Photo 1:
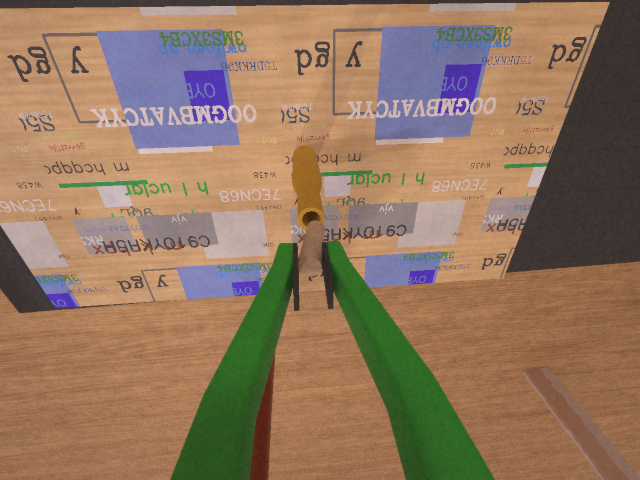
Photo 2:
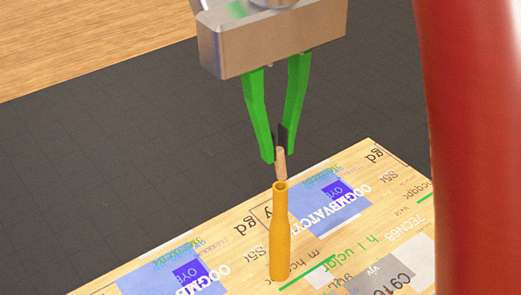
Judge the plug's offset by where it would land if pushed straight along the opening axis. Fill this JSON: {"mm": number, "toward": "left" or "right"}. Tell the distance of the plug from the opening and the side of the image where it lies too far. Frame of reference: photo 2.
{"mm": 1.7, "toward": "right"}

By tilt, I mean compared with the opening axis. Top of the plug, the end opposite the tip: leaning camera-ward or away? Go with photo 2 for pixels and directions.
Camera-ward

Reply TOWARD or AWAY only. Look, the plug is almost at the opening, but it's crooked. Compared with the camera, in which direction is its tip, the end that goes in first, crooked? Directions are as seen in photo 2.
AWAY

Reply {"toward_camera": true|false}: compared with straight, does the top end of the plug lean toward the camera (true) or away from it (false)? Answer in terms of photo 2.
{"toward_camera": true}

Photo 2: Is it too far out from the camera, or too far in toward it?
Too far out from the camera, 1.4 mm.

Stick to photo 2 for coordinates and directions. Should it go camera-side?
Yes.

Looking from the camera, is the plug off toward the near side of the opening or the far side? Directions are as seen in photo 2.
Far side

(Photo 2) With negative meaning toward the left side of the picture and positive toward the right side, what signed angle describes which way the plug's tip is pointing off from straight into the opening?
+7°

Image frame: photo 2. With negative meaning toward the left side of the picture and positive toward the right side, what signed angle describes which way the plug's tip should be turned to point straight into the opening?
-7°
